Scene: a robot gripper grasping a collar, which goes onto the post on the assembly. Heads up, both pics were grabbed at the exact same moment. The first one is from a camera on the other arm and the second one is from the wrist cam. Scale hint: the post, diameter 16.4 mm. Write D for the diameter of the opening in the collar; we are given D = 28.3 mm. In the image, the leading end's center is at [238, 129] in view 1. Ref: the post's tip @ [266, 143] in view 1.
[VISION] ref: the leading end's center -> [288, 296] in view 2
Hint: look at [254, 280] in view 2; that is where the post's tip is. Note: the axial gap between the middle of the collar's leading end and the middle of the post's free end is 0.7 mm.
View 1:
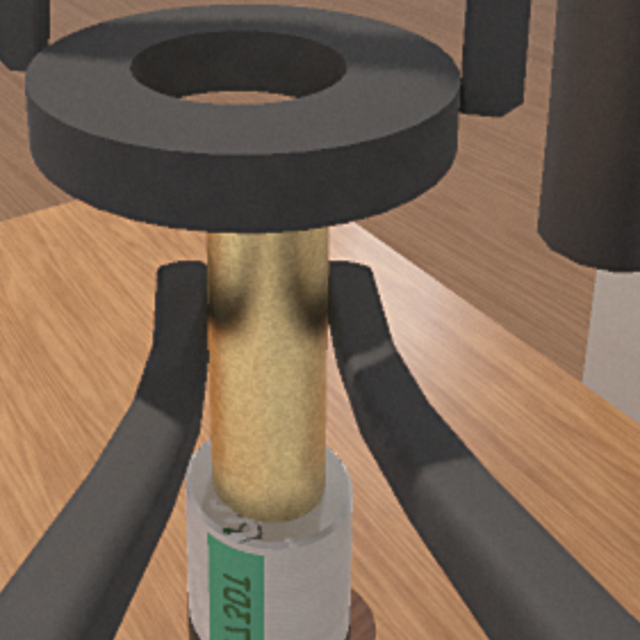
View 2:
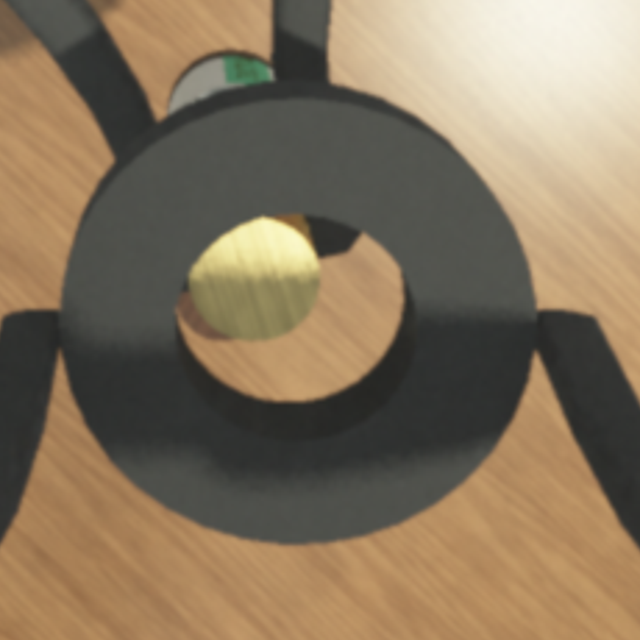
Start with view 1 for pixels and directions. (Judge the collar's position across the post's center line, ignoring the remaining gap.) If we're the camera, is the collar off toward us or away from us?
away from us
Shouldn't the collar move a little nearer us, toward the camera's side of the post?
Yes
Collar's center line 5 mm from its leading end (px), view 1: [237, 94]
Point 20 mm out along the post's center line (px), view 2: [264, 354]
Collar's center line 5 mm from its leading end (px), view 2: [292, 313]
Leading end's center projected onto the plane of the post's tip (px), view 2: [288, 294]
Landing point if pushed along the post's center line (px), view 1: [238, 135]
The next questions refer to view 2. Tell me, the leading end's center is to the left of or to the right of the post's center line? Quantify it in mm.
4 mm right
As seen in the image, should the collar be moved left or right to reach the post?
Left
